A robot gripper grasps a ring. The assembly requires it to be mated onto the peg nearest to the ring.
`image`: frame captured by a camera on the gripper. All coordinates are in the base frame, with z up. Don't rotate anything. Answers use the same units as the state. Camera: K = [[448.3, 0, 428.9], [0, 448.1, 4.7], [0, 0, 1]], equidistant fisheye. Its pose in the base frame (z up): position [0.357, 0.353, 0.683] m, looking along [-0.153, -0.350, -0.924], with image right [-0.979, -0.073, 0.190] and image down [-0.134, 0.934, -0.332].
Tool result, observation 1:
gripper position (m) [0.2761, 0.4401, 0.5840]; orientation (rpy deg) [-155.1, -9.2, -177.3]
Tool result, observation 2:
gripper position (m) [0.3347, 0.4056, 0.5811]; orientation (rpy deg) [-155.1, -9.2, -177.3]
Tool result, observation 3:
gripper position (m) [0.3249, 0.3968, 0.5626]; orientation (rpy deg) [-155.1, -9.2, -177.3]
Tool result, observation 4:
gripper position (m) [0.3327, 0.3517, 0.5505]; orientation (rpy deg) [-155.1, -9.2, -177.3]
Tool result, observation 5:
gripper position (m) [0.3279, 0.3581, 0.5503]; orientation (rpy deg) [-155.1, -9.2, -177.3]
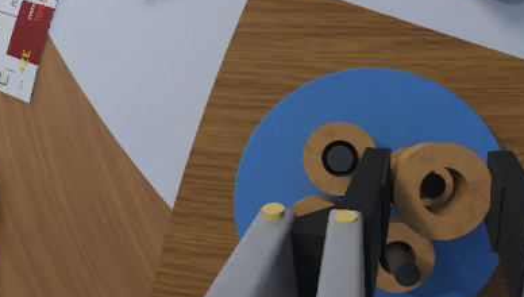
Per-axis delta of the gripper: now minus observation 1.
[0.0518, -0.0820, -0.0337]

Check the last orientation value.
[-155.1, -9.2, -177.3]

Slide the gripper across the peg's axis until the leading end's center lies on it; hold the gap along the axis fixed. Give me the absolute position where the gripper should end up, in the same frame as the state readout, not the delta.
[0.3272, 0.3584, 0.5503]

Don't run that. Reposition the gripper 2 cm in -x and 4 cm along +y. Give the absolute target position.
[0.3079, 0.3981, 0.5503]
